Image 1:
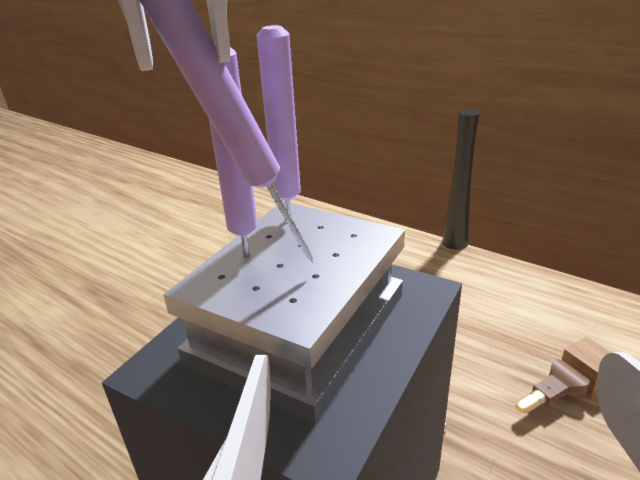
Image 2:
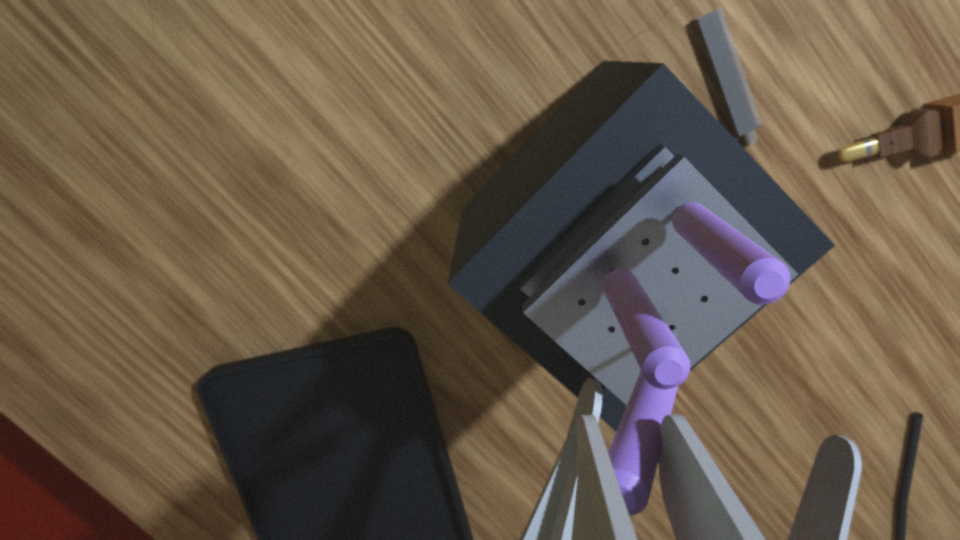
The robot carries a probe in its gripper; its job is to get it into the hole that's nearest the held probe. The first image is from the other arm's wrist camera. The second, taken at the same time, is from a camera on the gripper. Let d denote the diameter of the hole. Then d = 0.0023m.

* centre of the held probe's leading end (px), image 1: (313, 262)
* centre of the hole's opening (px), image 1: (315, 276)
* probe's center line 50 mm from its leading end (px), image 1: (231, 118)
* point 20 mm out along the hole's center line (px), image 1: (312, 218)
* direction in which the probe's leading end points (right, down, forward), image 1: [0.39, 0.74, 0.55]
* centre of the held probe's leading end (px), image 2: (675, 329)
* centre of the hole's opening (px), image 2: (671, 328)
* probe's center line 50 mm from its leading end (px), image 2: (649, 407)
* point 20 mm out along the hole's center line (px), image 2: (690, 356)
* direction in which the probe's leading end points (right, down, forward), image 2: [0.38, -0.28, 0.88]
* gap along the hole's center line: 4 mm
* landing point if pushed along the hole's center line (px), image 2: (671, 324)
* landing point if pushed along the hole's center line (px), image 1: (313, 274)
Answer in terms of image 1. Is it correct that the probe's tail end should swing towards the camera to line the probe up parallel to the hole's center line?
no
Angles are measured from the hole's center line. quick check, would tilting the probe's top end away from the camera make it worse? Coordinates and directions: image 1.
no
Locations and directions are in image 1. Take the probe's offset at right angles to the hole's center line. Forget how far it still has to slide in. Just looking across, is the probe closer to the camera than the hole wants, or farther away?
farther away
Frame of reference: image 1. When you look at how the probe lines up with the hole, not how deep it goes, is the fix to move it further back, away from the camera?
No
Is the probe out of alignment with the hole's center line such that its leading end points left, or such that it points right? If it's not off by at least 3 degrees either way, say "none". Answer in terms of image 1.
right
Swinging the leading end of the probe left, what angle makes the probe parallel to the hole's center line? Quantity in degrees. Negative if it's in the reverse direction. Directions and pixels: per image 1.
+21
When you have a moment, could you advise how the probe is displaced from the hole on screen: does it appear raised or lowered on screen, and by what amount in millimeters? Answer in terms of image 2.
Raised, 1 mm
